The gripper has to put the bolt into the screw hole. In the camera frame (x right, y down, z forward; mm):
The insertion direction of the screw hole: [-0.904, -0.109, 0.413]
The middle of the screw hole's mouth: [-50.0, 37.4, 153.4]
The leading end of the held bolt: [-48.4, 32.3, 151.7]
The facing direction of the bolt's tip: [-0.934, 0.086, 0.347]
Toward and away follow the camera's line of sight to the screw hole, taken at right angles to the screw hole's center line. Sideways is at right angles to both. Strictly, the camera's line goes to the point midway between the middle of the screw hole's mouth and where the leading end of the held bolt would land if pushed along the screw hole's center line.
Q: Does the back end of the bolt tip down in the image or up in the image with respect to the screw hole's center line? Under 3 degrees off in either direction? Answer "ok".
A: Up

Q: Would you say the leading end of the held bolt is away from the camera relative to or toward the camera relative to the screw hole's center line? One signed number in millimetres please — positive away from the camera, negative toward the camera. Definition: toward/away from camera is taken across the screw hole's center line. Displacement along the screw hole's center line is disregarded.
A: -3

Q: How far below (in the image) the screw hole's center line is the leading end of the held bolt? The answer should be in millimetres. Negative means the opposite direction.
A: -5
